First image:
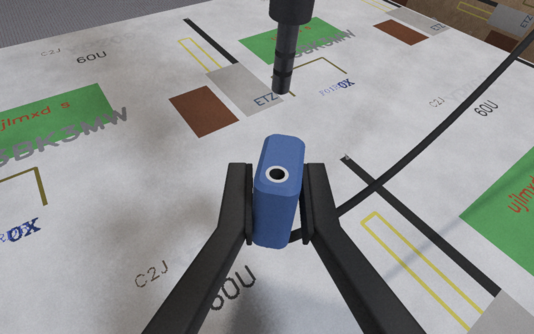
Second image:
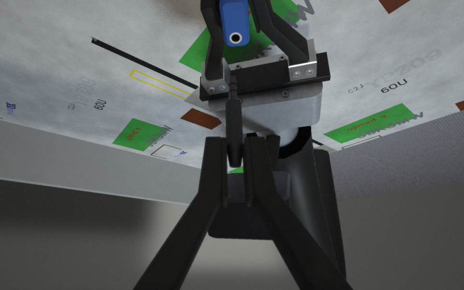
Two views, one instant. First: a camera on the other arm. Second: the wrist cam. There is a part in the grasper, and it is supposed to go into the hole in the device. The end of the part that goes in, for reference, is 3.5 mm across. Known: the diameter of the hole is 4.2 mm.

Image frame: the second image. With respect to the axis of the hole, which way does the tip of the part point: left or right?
Left
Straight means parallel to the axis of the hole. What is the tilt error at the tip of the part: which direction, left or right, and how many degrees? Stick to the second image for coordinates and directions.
Left, 2.2°
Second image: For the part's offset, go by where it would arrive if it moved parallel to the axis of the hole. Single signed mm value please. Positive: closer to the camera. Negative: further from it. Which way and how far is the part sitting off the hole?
-1.9
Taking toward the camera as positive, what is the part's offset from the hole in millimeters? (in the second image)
-1.9 mm
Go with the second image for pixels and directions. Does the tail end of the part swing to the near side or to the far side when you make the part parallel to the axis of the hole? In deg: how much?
Near side, 6.7°
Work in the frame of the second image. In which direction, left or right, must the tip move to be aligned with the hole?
Right
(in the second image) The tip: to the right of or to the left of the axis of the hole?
Left
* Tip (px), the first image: (280, 91)
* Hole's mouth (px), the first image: (277, 174)
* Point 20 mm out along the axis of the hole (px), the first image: (285, 107)
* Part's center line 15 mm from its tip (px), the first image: (291, 8)
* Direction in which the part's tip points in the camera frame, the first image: [-0.07, 0.62, 0.78]
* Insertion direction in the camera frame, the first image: [-0.07, 0.71, 0.70]
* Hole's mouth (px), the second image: (235, 38)
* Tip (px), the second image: (232, 77)
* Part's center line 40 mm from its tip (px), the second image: (235, 163)
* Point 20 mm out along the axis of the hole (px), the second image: (235, 66)
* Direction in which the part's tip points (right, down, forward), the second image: [-0.03, -0.91, 0.42]
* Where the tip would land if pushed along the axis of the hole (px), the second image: (233, 41)
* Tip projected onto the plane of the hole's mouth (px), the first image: (270, 178)
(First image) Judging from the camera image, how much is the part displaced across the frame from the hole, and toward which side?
1.6 mm toward the left
